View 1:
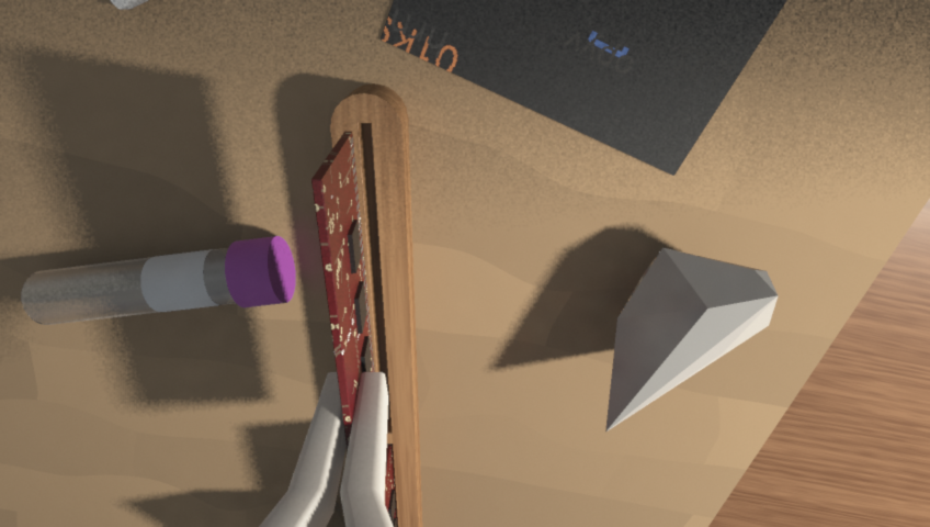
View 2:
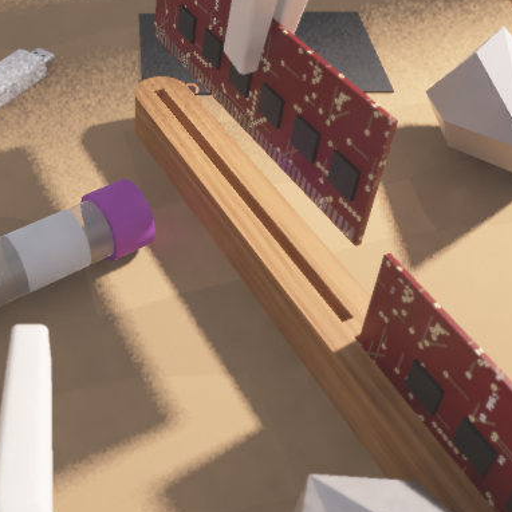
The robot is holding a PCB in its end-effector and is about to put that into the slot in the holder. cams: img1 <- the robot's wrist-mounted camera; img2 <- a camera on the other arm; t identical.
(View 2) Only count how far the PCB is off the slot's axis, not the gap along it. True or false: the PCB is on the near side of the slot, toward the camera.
False

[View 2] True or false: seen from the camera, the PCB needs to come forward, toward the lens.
True

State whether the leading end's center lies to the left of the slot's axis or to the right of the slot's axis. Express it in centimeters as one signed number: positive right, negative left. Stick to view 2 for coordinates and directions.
-0.1

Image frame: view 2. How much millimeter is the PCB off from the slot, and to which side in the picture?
1 mm to the left

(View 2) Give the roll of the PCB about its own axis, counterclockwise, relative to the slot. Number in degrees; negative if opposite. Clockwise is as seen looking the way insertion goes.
+1

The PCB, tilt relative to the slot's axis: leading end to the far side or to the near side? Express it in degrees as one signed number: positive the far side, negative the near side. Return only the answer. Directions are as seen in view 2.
-2

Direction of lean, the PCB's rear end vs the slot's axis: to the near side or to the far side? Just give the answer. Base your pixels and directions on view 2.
far side

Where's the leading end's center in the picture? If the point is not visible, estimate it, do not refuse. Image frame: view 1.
(367, 331)

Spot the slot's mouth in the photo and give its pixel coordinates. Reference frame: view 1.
(377, 301)

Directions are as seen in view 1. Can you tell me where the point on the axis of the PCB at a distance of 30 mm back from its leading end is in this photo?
(350, 416)

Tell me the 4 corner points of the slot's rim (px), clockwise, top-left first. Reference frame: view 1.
(358, 128), (371, 128), (391, 430), (382, 430)

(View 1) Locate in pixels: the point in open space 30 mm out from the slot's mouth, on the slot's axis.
(358, 369)

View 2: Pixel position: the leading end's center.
(240, 123)

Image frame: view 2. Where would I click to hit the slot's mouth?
(238, 186)

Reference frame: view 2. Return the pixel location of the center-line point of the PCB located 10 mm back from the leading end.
(245, 90)

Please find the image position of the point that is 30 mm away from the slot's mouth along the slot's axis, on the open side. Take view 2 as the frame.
(248, 95)

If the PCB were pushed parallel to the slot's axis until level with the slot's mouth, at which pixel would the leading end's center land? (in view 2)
(234, 178)

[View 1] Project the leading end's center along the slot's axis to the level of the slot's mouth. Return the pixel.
(379, 292)
